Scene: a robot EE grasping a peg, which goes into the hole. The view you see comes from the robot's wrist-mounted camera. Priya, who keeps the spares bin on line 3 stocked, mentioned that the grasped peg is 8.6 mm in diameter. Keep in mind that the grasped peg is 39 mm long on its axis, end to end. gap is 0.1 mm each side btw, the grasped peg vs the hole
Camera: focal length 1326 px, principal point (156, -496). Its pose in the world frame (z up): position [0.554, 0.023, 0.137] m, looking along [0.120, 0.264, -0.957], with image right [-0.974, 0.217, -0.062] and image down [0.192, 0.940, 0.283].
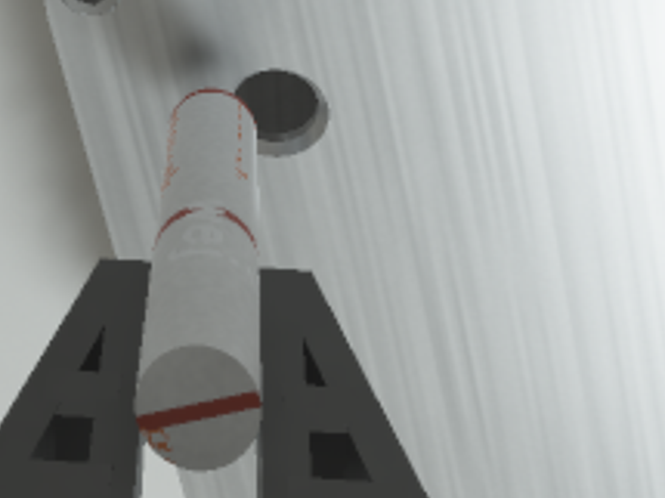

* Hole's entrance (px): (275, 113)
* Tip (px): (212, 132)
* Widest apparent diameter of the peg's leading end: 89 px
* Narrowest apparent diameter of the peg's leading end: 86 px
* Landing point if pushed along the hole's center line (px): (213, 98)
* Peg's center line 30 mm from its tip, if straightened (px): (203, 424)
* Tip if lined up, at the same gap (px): (276, 147)
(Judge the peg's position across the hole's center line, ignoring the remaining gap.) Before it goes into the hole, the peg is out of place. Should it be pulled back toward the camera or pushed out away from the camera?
Pushed out
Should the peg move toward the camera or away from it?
away
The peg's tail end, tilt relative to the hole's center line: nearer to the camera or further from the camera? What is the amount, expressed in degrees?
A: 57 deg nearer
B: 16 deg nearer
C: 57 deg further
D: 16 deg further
B
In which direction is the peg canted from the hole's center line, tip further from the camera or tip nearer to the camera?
Further
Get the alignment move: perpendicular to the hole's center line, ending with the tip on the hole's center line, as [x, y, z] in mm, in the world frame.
[-5.8, 2.8, 0.0]
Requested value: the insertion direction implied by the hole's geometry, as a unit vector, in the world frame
[0.00, 0.00, -1.00]
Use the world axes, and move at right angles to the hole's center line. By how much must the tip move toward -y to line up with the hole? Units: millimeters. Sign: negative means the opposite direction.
-3
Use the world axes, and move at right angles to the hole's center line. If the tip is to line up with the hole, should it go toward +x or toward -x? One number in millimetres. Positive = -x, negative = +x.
6
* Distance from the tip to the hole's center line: 6 mm
